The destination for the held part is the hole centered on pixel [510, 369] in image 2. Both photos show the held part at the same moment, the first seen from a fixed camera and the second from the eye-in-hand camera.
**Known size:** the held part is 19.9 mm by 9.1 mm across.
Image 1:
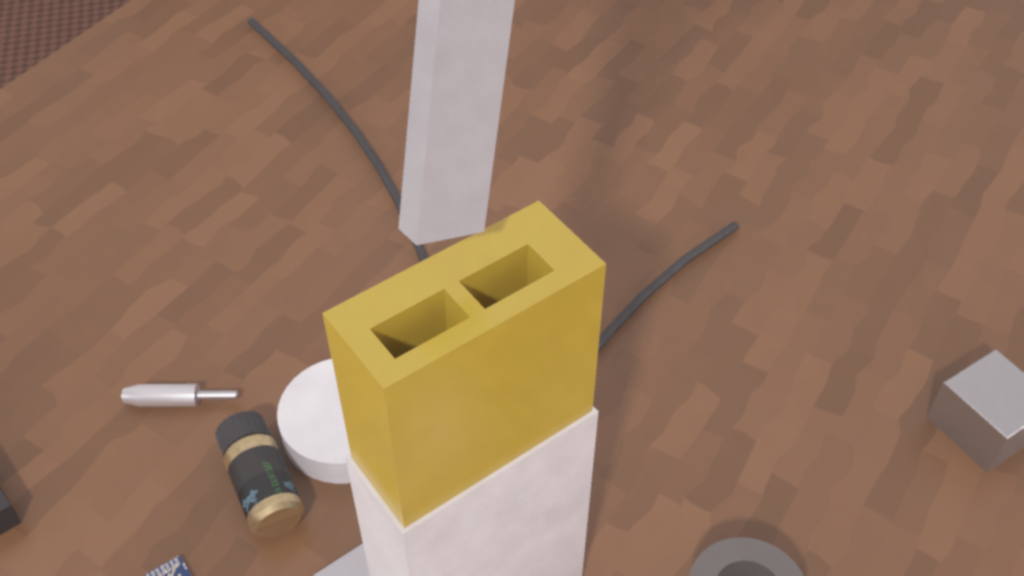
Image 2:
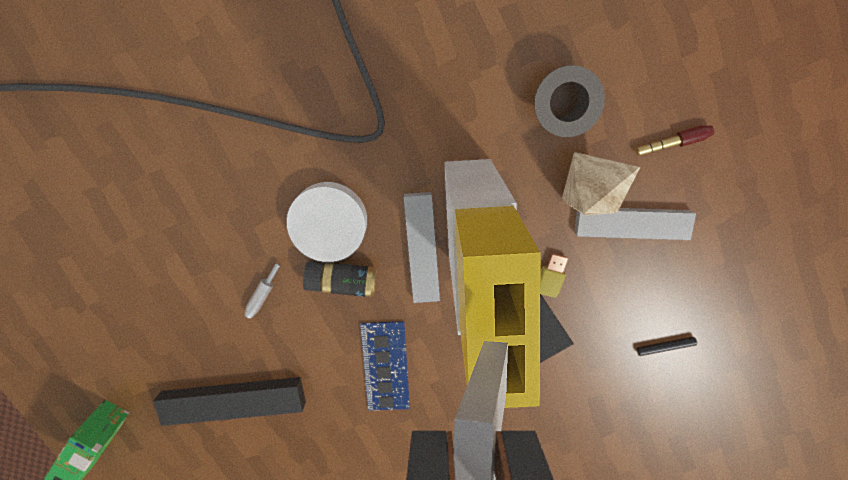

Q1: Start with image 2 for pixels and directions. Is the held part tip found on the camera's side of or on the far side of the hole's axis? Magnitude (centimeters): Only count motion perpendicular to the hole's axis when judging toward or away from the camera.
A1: 1.5 cm to the camera's side
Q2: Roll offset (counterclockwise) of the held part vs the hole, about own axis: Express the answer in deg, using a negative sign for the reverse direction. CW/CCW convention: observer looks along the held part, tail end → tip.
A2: -4
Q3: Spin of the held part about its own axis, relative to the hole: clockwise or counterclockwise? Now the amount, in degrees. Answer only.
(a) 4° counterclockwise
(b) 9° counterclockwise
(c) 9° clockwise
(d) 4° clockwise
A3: d
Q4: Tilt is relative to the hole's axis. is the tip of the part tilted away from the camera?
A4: yes
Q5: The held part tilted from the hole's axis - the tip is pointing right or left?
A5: Right
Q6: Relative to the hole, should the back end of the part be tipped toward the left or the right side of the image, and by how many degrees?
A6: Toward the right side, 6 degrees
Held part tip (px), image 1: [441, 230]
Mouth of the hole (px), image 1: [420, 323]
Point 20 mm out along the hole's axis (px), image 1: [415, 271]
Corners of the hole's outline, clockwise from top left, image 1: [369, 328], [444, 288], [470, 317], [394, 359]
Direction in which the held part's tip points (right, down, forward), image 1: [-0.13, 0.85, 0.51]
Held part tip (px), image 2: [495, 367]
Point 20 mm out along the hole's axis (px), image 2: [517, 398]
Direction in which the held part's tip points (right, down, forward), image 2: [0.19, -0.05, 0.98]
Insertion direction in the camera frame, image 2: [0.00, -0.32, 0.95]
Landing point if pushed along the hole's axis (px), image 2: [489, 342]
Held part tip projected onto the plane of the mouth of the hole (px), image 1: [445, 280]
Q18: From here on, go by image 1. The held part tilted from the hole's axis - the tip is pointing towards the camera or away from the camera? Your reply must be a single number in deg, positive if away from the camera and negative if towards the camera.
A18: -17
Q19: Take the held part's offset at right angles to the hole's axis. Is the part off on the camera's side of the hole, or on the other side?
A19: the other side
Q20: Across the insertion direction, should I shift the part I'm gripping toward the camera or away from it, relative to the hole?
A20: I should shift it toward the camera.
